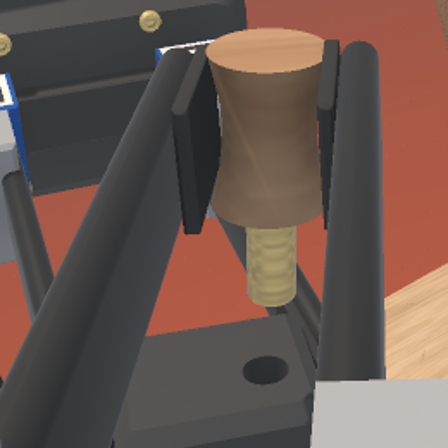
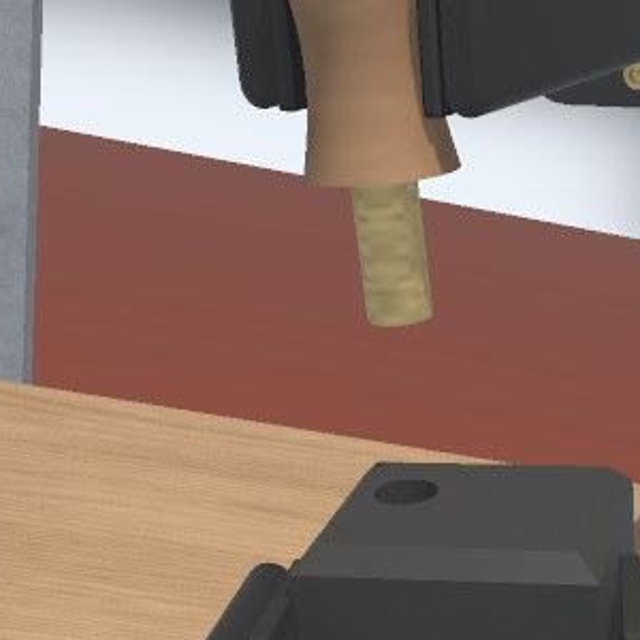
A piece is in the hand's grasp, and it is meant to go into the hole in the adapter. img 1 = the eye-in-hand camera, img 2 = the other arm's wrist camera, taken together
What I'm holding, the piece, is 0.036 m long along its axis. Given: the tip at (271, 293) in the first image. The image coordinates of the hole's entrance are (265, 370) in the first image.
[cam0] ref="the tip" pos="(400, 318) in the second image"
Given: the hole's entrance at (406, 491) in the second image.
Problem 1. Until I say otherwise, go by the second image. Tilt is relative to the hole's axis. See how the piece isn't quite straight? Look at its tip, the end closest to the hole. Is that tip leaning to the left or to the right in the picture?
Right

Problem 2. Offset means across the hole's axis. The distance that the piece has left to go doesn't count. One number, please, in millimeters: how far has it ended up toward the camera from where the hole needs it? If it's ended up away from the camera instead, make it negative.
-6.1 mm

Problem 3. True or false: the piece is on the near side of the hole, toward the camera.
False
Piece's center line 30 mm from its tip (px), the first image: (269, 91)
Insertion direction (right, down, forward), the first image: [0.02, 0.94, 0.35]
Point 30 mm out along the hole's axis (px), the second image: (377, 196)
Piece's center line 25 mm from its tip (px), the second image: (368, 58)
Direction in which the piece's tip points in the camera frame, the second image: [0.07, 0.90, 0.43]
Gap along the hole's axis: 1.66 cm
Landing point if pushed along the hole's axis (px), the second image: (415, 470)
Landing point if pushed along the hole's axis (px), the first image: (277, 394)
